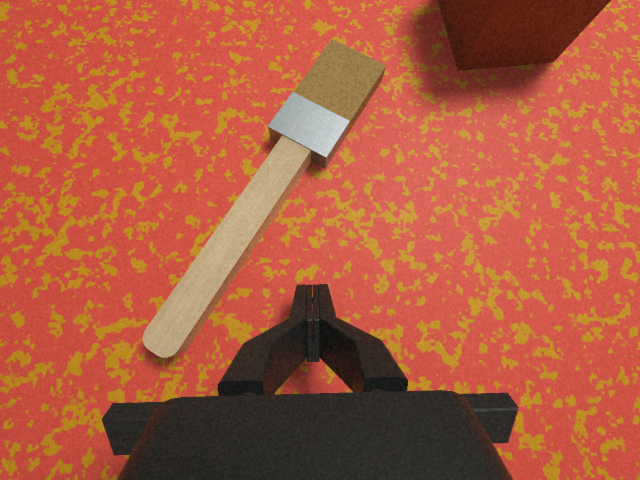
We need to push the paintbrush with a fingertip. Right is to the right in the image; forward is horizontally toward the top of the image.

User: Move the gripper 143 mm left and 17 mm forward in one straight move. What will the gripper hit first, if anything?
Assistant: The paintbrush

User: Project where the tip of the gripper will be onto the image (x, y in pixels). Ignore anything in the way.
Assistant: (16, 267)

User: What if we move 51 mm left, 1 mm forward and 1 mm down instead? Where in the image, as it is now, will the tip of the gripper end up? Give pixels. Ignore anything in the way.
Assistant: (205, 300)
